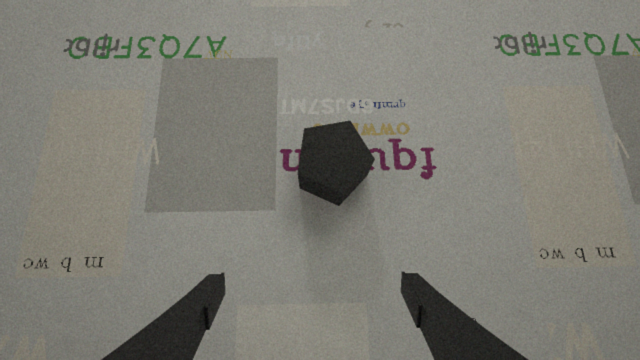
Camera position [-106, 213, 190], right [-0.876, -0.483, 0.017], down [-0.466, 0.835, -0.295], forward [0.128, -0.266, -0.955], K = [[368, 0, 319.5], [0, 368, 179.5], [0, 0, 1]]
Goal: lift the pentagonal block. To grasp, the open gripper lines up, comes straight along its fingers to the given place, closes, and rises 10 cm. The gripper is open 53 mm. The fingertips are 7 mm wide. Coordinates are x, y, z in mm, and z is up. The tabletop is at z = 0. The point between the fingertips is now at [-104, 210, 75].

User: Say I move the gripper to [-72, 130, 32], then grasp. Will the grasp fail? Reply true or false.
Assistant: true
